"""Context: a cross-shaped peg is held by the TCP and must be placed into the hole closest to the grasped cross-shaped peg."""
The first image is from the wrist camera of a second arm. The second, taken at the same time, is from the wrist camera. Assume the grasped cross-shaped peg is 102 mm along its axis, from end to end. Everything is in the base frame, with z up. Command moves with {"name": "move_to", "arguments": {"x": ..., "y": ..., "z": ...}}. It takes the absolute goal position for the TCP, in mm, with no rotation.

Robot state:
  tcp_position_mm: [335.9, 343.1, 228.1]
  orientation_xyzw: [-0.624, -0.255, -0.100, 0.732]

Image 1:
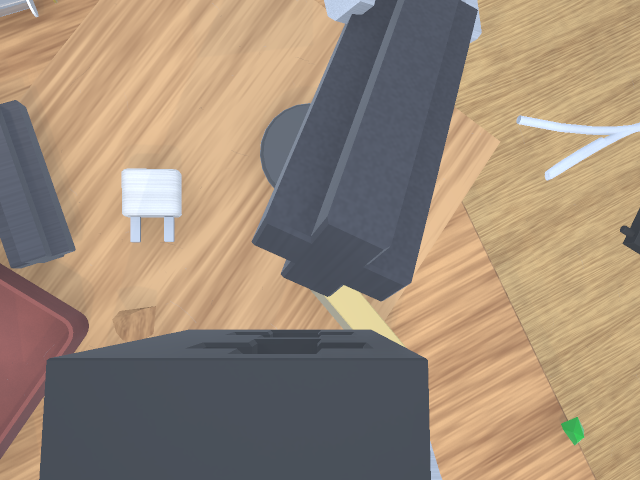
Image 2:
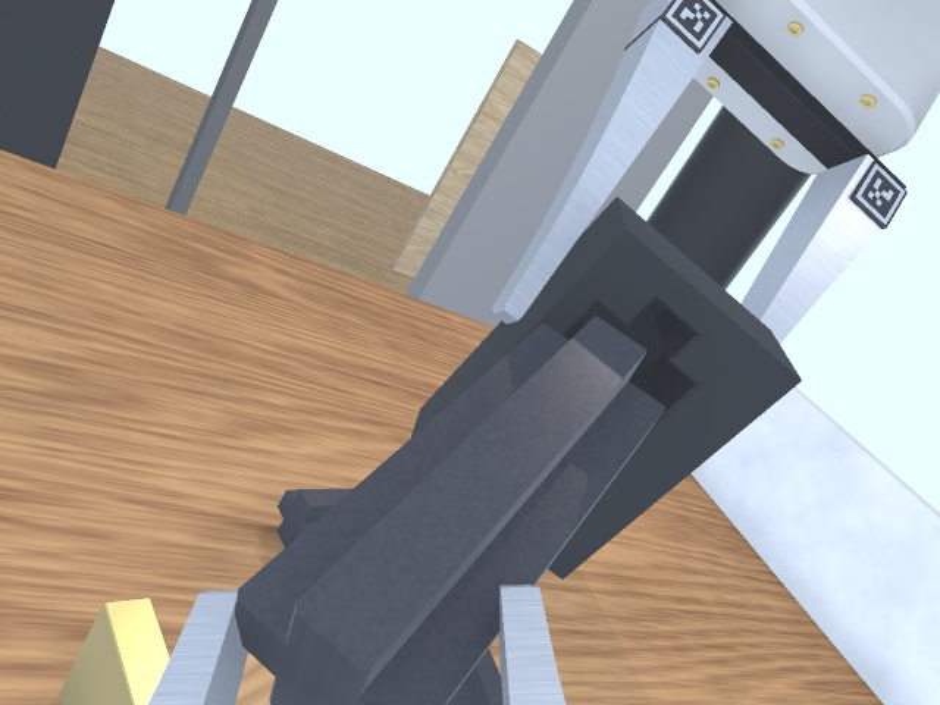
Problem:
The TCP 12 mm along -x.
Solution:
{"name": "move_to", "arguments": {"x": 323.9, "y": 343.1, "z": 228.1}}
